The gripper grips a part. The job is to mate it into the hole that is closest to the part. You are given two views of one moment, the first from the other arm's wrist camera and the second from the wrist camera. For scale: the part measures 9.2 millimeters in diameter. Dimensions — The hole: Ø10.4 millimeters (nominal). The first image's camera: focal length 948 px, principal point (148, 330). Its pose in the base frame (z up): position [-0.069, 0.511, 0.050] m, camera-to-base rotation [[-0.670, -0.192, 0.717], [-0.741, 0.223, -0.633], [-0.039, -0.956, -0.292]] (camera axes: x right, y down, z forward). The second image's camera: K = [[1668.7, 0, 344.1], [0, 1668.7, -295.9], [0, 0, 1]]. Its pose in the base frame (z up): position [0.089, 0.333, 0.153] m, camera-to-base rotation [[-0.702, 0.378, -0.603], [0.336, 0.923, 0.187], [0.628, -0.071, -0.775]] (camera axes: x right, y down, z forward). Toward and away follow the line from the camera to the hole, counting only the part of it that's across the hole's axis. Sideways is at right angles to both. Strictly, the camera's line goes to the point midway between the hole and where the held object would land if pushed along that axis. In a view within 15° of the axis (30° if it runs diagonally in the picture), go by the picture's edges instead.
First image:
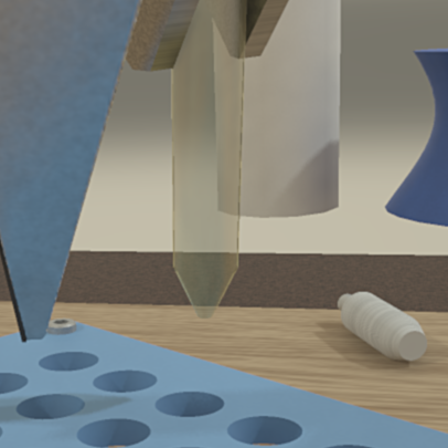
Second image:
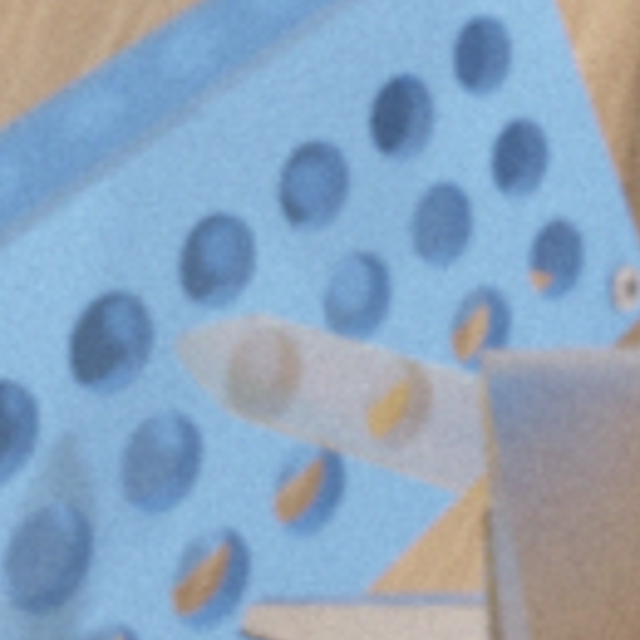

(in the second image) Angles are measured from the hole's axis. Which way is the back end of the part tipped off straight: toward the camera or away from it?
The back end is tipped away from the camera.
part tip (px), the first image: (204, 314)
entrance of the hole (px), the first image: (189, 403)
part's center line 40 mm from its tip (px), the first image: (208, 37)
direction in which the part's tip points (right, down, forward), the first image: [0.02, 0.85, 0.53]
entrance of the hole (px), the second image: (111, 342)
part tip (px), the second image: (182, 344)
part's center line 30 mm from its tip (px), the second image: (437, 424)
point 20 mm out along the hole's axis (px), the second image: (220, 390)
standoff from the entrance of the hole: 13 mm
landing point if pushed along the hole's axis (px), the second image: (110, 315)
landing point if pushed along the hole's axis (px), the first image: (206, 400)
